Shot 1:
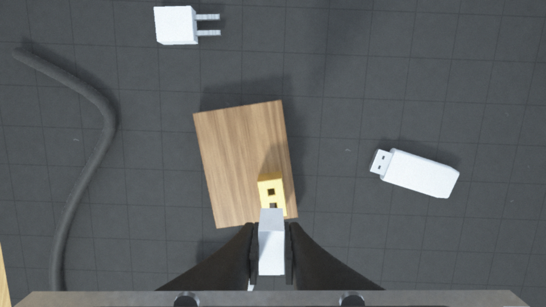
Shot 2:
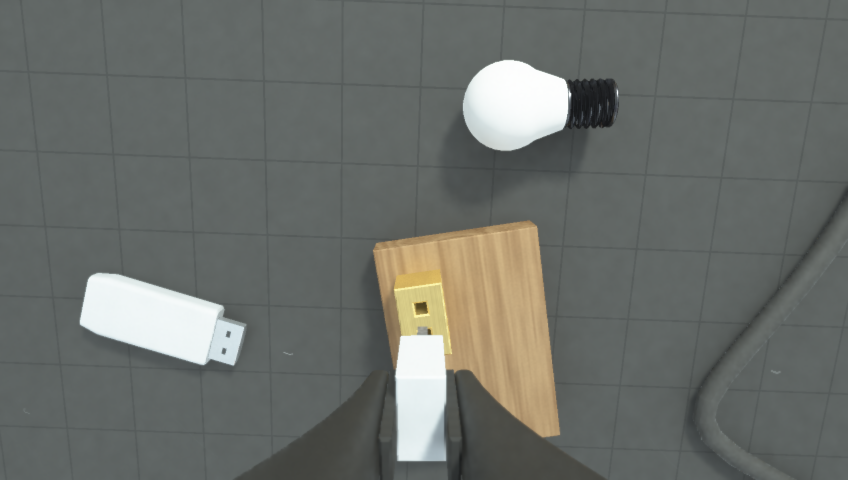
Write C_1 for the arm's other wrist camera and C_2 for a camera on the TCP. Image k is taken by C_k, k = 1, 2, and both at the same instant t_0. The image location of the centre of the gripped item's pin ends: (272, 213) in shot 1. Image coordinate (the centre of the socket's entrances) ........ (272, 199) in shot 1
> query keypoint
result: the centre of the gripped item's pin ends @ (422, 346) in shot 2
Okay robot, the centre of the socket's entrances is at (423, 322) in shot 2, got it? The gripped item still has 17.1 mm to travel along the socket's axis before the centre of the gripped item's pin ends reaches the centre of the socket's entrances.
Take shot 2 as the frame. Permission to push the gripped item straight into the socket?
No. Turn the gripped item 8 deg counterclockwise, as seen from its tail end. Then guide it straight in.
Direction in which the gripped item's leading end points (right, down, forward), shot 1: [0.01, -0.20, 0.98]
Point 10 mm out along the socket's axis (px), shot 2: (422, 336)
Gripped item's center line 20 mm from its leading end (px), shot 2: (421, 384)
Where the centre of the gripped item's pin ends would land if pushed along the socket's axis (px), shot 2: (423, 321)
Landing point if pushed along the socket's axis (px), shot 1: (272, 199)
